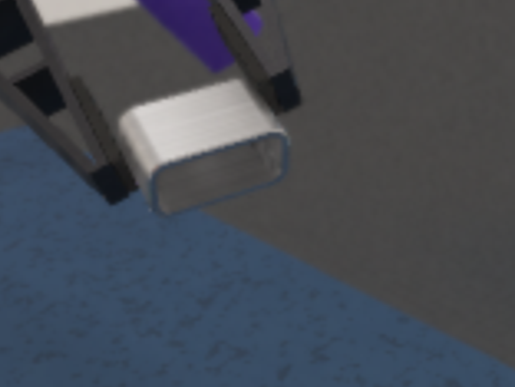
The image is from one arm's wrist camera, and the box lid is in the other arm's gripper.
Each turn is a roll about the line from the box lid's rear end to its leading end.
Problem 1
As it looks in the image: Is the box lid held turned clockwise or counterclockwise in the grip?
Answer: Clockwise

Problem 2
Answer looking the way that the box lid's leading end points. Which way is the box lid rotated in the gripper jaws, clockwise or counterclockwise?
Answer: Counterclockwise

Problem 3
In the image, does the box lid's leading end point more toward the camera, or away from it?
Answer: Toward

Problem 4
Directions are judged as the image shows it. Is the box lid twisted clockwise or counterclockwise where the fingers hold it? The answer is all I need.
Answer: Clockwise

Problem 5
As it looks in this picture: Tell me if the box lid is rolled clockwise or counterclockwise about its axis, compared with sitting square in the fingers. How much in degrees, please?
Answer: Clockwise, 16.0°
